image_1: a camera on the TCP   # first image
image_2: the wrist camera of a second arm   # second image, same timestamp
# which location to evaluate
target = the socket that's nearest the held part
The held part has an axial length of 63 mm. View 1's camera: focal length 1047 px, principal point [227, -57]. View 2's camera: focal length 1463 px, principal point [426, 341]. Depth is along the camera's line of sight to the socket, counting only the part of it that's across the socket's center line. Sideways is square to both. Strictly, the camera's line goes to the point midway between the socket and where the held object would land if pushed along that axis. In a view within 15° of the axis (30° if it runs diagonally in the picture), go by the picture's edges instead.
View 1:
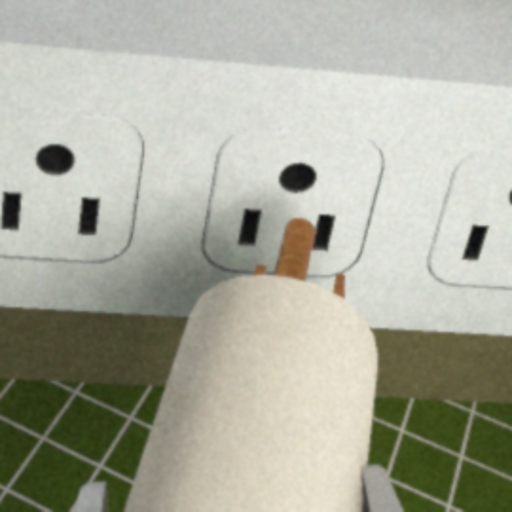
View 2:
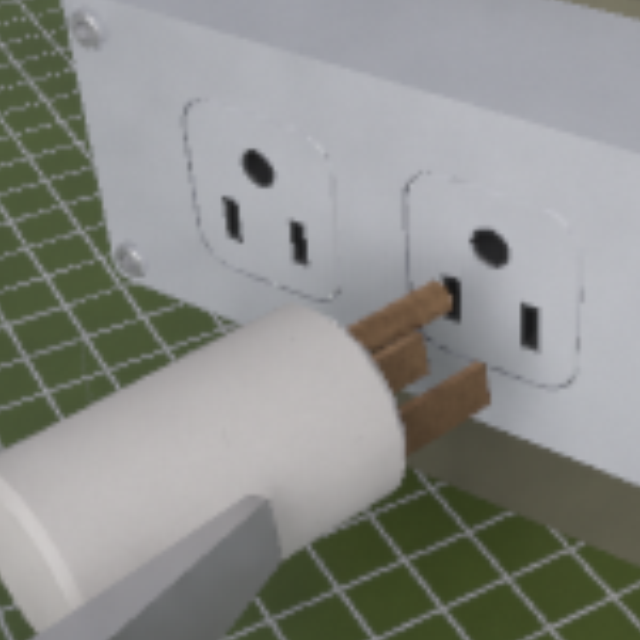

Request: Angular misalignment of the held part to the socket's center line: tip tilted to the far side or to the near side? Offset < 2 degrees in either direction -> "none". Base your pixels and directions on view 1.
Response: far side

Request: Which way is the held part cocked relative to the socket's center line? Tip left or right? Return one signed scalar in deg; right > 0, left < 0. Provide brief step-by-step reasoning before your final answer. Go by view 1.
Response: Tip at [301, 257]
30 mm back along its center line: [267, 409]
If it were straight, that would be at [331, 417]
The difference has a component of 60.5 px left
At about 7.55 px/mm, that's 60.5 / 7.55 = 8.0 mm
Its rear end leans asin(8.0 / 30) = 15° that way, so its tip points right
Final answer: 15

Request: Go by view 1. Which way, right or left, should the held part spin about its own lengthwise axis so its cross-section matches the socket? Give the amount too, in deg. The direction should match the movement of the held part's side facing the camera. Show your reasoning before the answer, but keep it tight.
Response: Across its tip, its midline runs from [256, 252] to [346, 263]
Matched to the socket, that would run from [257, 246] to [345, 269]
So it's rolled about 10° left
Final answer: right, 10 degrees

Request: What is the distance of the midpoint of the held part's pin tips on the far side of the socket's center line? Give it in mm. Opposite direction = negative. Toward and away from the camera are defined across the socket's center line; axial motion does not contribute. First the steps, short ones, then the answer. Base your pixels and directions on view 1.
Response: View 1: tip at [301, 257], socket at [291, 206]
View 2: tip at [449, 333], socket at [490, 283]
Let g be the gap along the axis, d the offset away from view 1's camera, and s the offset to the right in view 1
s ≈ -0.1 mm
In view 1 it looks 8.1 mm out along the axis: 0.65 g + 0.76 d = 8.1
In view 2 it looks 0.9 mm across the axis (down is positive): 0.81 d + 0.59 s = 0.9
Solving: g = 11.1 mm, d = 1.2 mm
Final answer: 1.2
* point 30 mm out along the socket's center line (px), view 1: [318, 345]
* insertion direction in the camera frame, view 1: [-0.07, -0.43, 0.90]
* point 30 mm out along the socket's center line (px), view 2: [364, 406]
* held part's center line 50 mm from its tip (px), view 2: [124, 520]
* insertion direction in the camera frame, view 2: [0.55, -0.53, 0.65]
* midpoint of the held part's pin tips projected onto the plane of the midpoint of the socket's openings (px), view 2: [492, 291]
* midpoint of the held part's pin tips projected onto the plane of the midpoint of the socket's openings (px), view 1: [292, 211]
